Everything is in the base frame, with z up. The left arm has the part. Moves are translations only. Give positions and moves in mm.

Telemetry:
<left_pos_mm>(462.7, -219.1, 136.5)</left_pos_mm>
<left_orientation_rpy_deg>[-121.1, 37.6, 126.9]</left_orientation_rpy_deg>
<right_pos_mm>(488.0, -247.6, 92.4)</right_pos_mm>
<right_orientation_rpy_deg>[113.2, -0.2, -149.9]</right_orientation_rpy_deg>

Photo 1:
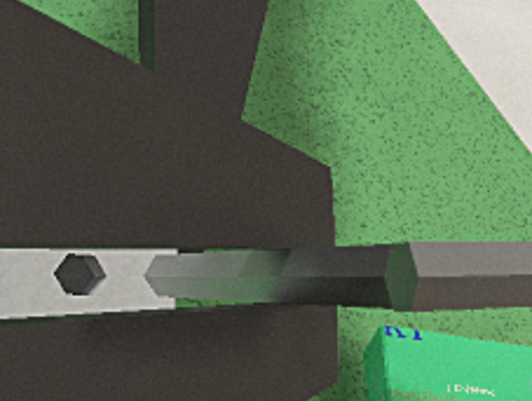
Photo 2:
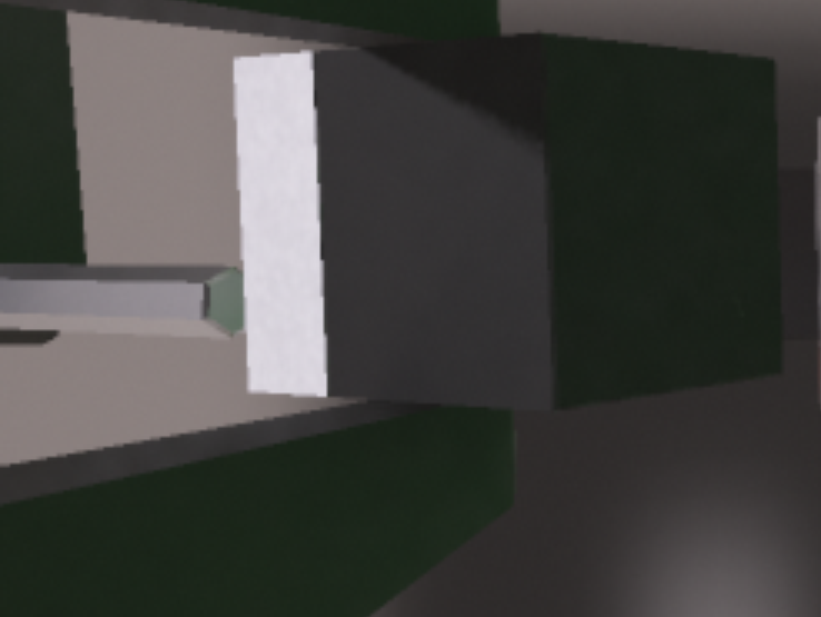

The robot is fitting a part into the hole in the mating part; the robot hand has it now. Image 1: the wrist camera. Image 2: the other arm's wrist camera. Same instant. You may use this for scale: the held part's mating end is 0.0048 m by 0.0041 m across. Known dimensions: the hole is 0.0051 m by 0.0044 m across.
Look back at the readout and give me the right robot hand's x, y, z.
(488.0, -247.6, 92.4)
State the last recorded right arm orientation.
[113.2, -0.2, -149.9]
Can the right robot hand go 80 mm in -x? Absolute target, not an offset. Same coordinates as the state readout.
(408.0, -247.6, 92.4)
